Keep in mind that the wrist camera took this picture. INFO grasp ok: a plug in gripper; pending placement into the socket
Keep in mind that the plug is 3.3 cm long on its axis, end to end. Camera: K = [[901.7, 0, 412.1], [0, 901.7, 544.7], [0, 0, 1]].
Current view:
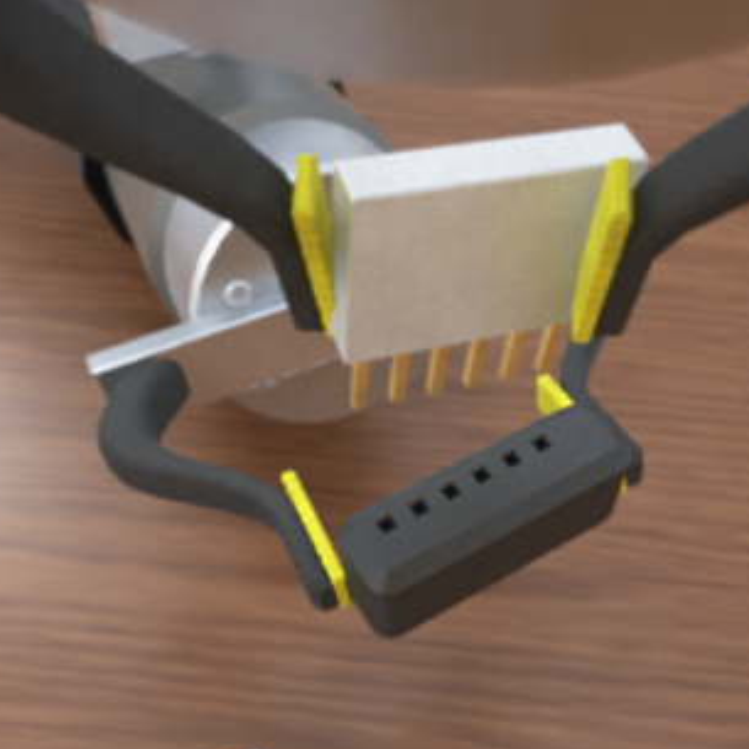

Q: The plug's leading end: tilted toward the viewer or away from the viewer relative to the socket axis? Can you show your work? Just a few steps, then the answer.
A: If it were straight, the plug would be seen about 41° from end-on
It's seen about 43° from end-on
Its rear end leans 43 - 41 = 2° away from the viewer, so its leading end points toward the viewer
Final answer: toward
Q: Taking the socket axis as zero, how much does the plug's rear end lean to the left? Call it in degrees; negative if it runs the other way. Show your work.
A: Leading end at (452, 386)
30 mm back along its center line: (491, 183)
If it were straight, that would be at (461, 188)
The difference has a component of 29.8 px to the right
At about 9.97 px/mm, that's 29.8 / 9.97 = 3.0 mm
Its rear end leans asin(3.0 / 30) = 6° that way, so its leading end points to the left
Final answer: -6
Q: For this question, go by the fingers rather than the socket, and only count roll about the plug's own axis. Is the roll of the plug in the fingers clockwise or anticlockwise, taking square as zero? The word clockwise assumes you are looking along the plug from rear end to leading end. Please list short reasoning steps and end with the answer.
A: Across its leading end, its midline runs from (352, 406) to (546, 367)
Square in the fingers, that would run from (347, 375) to (555, 396)
So it's rolled about 22° anticlockwise
Final answer: anticlockwise
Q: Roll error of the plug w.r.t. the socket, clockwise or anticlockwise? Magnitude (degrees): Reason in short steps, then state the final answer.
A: Across its leading end, its midline runs from (352, 406) to (546, 367)
Matched to the socket, that would run from (361, 423) to (535, 352)
So it's rolled about 12° clockwise
Final answer: 12° clockwise
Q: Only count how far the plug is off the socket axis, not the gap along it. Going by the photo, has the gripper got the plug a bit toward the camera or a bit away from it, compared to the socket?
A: A bit away from the camera, 6.0 mm.
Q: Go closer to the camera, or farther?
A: Closer.
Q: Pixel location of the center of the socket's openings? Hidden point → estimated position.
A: (466, 482)
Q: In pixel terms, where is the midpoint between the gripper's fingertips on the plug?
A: (458, 316)
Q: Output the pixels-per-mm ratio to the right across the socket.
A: 7.3
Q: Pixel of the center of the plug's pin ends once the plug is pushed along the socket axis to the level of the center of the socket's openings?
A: (449, 446)
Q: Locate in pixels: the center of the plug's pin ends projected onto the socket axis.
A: (471, 424)
